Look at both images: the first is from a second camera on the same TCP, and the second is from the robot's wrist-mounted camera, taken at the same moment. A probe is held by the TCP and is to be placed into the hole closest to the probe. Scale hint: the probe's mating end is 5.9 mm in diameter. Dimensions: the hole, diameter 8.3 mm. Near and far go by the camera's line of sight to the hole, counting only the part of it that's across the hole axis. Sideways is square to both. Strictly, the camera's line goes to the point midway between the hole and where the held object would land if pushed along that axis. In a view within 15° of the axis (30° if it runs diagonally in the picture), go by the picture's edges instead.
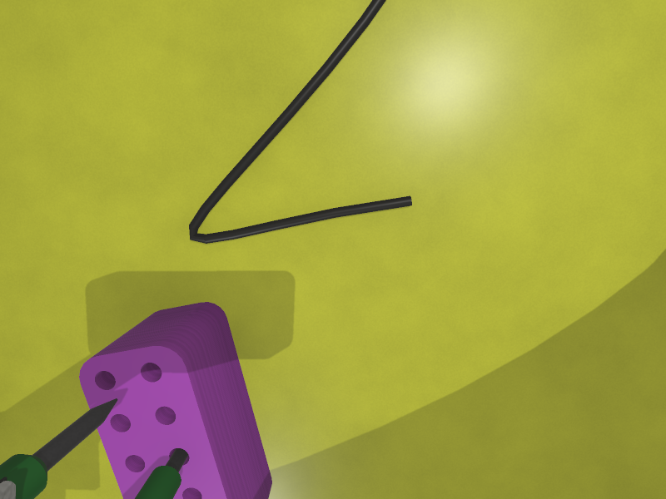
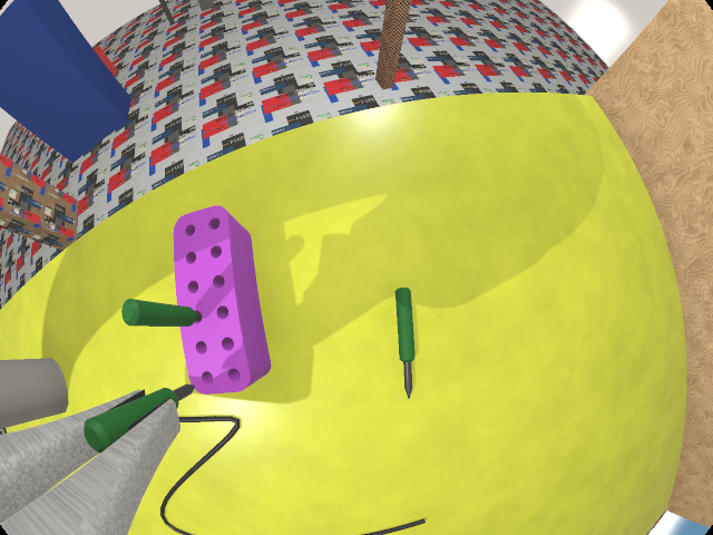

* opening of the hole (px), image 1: (151, 372)
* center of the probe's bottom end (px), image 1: (116, 399)
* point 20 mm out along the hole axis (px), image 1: (119, 404)
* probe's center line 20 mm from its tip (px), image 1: (65, 441)
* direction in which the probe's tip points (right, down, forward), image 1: [0.14, -0.20, 0.97]
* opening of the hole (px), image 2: (207, 377)
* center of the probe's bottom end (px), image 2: (194, 385)
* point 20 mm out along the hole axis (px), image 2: (191, 384)
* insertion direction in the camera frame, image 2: [-0.05, 0.19, 0.98]
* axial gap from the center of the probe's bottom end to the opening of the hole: 19 mm
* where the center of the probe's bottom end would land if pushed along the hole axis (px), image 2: (209, 379)
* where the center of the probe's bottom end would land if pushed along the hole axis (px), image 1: (147, 370)

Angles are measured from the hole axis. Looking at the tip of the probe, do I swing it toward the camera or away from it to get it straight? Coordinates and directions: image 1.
Away

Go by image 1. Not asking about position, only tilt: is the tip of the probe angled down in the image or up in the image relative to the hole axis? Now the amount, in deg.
down, 4.3°

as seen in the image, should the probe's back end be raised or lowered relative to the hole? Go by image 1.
it should be lowered.

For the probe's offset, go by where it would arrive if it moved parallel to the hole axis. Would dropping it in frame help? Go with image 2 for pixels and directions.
No

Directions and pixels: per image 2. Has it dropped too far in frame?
Yes

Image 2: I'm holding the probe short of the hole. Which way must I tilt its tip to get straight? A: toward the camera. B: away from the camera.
A

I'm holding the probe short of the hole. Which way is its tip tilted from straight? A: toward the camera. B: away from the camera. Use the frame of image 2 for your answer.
B
